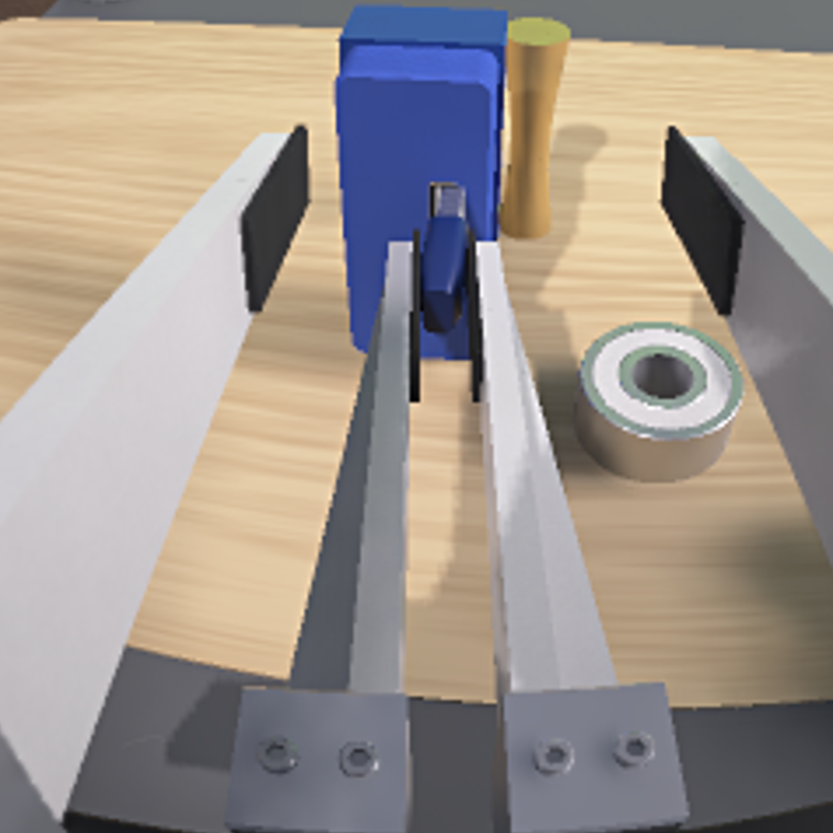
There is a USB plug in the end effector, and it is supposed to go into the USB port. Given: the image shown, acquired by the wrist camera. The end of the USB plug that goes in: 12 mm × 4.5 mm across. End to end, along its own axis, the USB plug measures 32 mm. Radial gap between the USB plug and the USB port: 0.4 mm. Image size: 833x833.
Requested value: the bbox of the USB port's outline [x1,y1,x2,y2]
[431, 183, 456, 234]

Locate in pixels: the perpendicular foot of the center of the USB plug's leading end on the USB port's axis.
[443, 209]

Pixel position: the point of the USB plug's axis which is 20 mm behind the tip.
[444, 269]

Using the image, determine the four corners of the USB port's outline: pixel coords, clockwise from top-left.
[431, 183], [456, 184], [455, 234], [431, 232]

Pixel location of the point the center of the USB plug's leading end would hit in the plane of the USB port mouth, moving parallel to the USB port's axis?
[452, 209]

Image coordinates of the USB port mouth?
[443, 209]

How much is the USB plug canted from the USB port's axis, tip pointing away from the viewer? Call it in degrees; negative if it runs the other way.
0

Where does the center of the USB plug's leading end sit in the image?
[452, 210]

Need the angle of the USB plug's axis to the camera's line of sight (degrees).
35

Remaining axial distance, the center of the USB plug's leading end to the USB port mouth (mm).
0.2 mm

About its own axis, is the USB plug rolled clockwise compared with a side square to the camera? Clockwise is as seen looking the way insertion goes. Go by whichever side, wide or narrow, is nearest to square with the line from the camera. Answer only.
No
